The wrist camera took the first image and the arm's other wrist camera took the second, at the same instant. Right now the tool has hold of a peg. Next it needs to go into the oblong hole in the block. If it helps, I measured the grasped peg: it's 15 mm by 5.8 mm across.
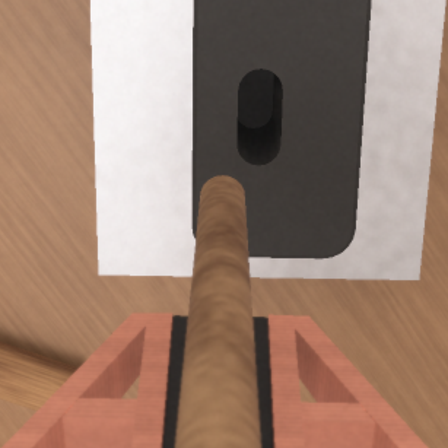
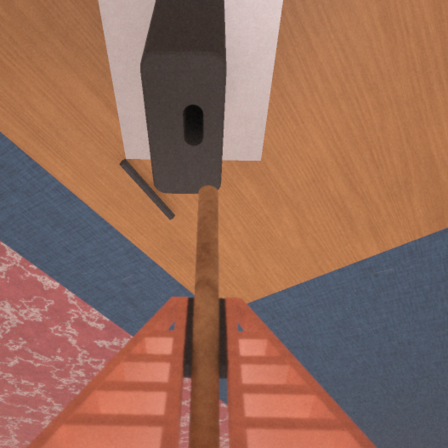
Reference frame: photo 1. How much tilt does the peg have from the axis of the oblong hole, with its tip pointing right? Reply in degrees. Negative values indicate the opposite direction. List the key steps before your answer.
Tip at (221, 231)
50 mm back along its center line: (219, 395)
If it were straight, that would be at (219, 395)
The difference has a component of 0.0 px left
At about 11.66 px/mm, that's 0.0 / 11.66 = 0.0 mm
Its tail end leans asin(0.0 / 50) = 0° that way
Answer: 0
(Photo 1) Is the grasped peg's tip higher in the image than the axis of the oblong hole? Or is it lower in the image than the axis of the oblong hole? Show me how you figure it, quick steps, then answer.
Tip at (221, 231), oblong hole at (259, 118)
Gap along the axis ≈ 53.4 mm
Pushed straight in, it lands at (223, 148)
Its miss has a component of 30.2 px down in the image
Scale that way ≈ 5.59 px/mm
Offset = 30.2 / 5.59 = 5.4 mm
Answer: lower
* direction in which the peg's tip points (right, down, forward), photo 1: [0.02, -0.38, 0.93]
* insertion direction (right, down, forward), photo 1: [0.02, -0.38, 0.93]
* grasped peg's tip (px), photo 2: (208, 205)
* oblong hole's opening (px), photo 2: (193, 126)
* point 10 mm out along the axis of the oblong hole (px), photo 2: (192, 140)
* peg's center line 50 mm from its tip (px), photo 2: (205, 350)
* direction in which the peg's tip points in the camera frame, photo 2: [0.02, -0.81, 0.58]
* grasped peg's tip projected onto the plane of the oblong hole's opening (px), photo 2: (209, 112)
